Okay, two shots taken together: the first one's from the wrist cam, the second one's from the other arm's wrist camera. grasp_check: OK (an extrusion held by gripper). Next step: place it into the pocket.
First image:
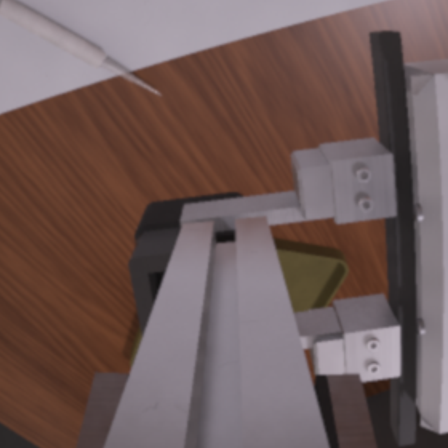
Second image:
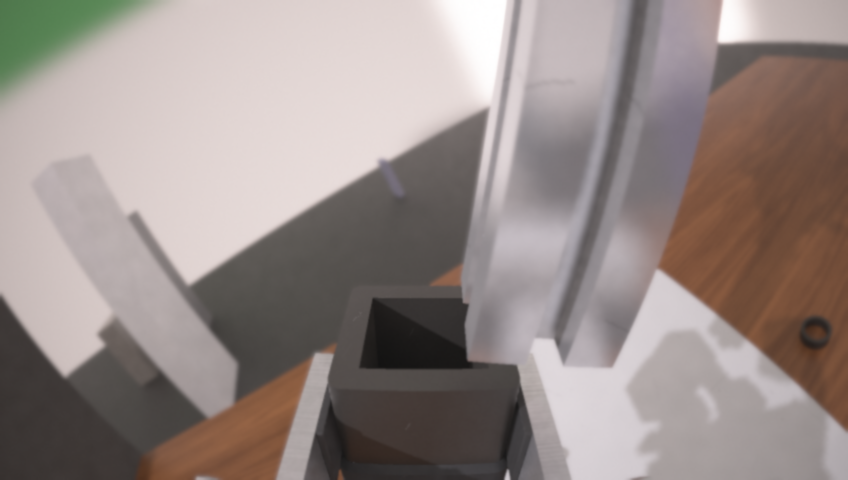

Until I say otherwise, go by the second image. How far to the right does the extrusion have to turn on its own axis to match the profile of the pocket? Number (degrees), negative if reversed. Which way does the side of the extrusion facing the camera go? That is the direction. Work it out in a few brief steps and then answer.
Across its tip, its midline runs from (464, 313) to (591, 323)
Matched to the pocket, that would run from (464, 314) to (590, 322)
So it's rolled about 2° to the left
Answer: 2
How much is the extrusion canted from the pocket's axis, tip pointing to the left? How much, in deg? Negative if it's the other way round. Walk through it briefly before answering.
Tip at (530, 319)
30 mm back along its center line: (584, 112)
If it were straight, that would be at (556, 108)
The difference has a component of 27.9 px to the right
At about 8.1 px/mm, that's 27.9 / 8.1 = 3.4 mm
Its back end leans asin(3.4 / 30) = 7° that way, so its tip points to the left
Answer: 7
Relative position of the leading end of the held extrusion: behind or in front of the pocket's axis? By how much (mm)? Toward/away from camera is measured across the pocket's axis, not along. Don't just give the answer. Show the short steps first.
The second image: tip at (530, 319), pocket at (423, 329)
The first image: tip at (228, 260), pocket at (192, 304)
Let g be the gap along the axis, d the offset away from the second image's camera, and s the offset to the right in the second image
s ≈ 17.2 mm
In the second image it looks 1.2 mm out along the axis: 0.79 g + 0.61 d - 0.09 s = 1.2
In the first image it looks 7.2 mm across the axis (right is positive): -0.99 d - 0.11 s = 7.2
Solving: g = 10.6 mm, d = -9.2 mm
Answer: In front, 9.2 mm
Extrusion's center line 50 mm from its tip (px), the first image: (227, 337)
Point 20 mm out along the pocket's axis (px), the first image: (188, 340)
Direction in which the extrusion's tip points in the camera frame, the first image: [0.05, -0.15, 0.99]
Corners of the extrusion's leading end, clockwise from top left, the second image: (460, 277), (573, 288), (612, 368), (467, 360)
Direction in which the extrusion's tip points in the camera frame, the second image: [-0.11, 0.89, 0.44]
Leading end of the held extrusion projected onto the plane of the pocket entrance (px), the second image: (520, 371)
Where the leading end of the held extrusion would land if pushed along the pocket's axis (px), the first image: (228, 245)
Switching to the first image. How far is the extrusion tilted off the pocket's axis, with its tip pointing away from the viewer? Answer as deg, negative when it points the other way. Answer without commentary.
7
